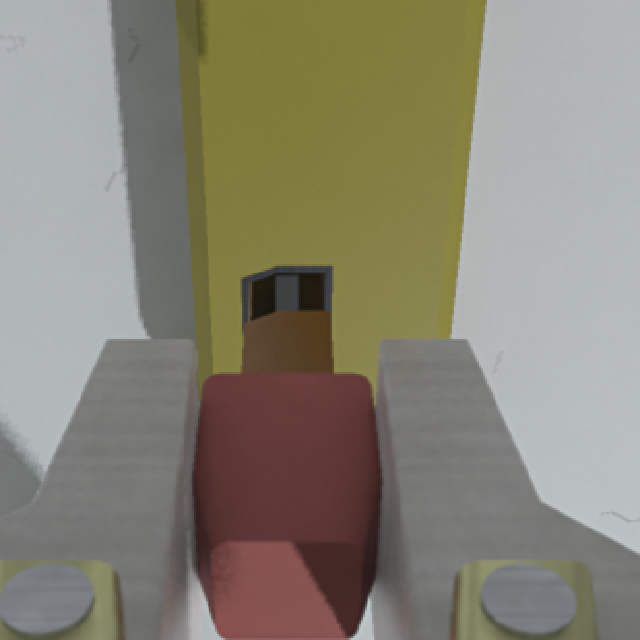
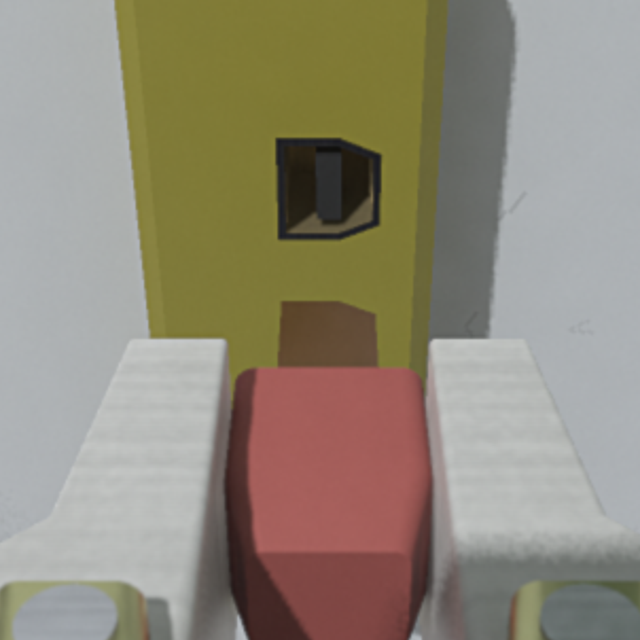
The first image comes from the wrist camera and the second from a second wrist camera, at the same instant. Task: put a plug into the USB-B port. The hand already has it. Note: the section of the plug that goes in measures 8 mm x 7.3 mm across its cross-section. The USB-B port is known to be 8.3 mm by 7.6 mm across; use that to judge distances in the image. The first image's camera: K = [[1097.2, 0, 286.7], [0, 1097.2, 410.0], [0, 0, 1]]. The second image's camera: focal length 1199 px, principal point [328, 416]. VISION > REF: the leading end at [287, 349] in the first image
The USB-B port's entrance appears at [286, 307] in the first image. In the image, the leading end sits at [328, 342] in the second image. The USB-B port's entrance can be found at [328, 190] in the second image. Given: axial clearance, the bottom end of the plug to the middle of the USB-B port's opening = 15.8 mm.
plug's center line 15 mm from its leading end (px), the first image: [287, 458]
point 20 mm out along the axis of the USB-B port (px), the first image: [286, 428]
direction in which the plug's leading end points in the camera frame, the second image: [0.00, -0.60, 0.80]
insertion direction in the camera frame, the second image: [0.00, -0.60, 0.80]
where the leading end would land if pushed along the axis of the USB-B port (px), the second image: [328, 245]
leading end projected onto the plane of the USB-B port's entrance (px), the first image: [287, 260]
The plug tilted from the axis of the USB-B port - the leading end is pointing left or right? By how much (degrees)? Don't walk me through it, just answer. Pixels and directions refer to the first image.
0 degrees
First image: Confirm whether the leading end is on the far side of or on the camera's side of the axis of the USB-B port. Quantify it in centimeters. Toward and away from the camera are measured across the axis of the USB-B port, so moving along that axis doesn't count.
0.54 cm to the camera's side
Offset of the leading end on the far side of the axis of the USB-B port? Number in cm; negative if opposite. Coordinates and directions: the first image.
-0.54
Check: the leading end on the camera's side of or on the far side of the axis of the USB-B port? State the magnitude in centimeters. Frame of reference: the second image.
0.54 cm to the far side
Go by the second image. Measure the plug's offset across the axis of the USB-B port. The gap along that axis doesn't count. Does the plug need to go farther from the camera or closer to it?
Closer to the camera, by 5.4 mm.
